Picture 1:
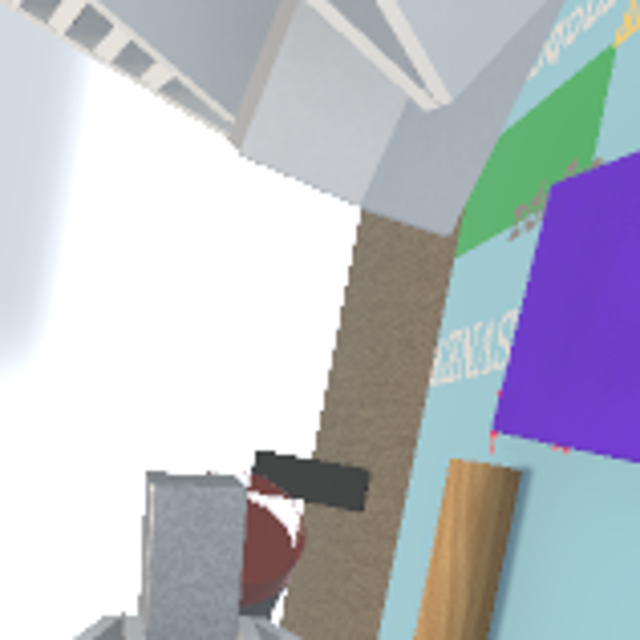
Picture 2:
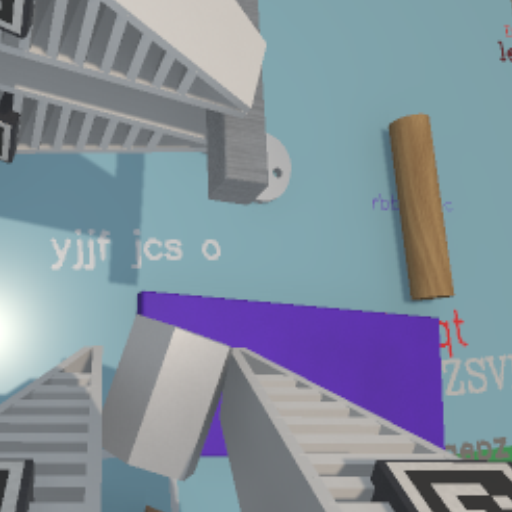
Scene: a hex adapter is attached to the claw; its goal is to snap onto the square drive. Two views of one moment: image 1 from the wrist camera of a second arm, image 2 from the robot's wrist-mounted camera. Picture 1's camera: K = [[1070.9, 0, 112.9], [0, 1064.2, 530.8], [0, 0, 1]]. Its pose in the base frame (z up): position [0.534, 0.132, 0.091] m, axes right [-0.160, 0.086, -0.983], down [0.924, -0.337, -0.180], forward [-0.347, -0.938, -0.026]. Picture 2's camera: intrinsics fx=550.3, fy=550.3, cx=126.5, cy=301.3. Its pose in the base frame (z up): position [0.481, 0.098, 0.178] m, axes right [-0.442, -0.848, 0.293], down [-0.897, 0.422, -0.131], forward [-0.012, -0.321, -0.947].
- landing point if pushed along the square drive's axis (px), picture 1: (308, 494)
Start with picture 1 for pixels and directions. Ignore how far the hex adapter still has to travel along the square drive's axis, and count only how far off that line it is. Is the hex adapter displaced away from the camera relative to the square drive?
No
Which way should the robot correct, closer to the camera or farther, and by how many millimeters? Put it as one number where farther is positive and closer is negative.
+6 mm
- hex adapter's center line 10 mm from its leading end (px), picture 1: (382, 75)
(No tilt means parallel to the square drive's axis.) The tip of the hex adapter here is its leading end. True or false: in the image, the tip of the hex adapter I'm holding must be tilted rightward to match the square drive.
True
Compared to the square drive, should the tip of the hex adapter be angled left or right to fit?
Right.
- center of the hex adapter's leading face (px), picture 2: (187, 332)
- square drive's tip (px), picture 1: (194, 479)
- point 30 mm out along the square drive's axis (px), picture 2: (243, 334)
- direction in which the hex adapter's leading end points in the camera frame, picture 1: [-0.34, 0.85, 0.41]
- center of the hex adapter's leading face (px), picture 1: (333, 188)
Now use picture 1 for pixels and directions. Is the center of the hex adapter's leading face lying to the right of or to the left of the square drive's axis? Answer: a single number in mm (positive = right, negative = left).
11
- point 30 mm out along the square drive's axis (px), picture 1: (213, 170)
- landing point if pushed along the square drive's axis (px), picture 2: (186, 208)
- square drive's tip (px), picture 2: (237, 192)
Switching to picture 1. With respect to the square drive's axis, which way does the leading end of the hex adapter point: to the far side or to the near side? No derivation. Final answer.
far side
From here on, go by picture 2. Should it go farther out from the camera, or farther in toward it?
Farther in toward the camera, 6 mm.
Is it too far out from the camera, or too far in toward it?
Too far out from the camera, 6 mm.
